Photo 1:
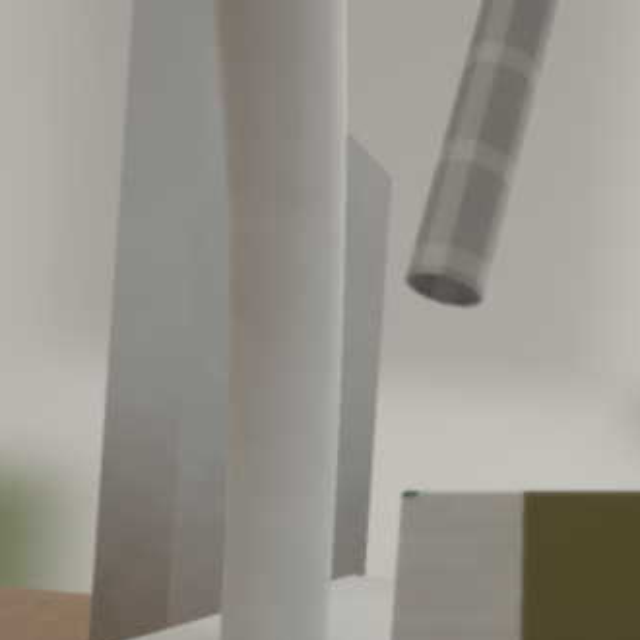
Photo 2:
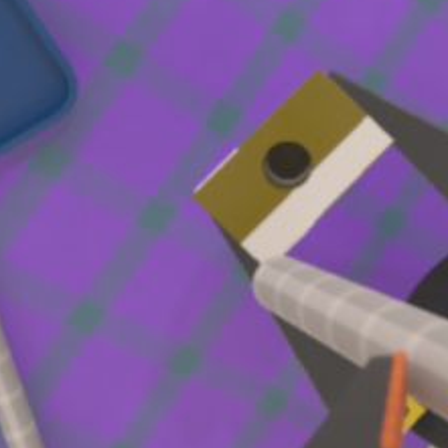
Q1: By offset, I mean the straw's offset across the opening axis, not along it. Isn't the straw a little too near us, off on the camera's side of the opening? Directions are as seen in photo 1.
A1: Yes
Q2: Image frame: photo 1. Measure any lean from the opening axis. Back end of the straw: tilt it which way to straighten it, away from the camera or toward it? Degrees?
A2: Away from the camera, 11°
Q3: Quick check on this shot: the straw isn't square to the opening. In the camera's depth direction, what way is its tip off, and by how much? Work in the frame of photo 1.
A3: Away from the camera, 11°
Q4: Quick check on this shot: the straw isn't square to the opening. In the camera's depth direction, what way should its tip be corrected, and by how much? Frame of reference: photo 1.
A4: Toward the camera, 11°
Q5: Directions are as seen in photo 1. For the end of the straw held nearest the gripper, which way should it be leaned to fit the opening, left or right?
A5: left
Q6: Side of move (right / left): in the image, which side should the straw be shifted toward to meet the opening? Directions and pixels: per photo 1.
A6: Right
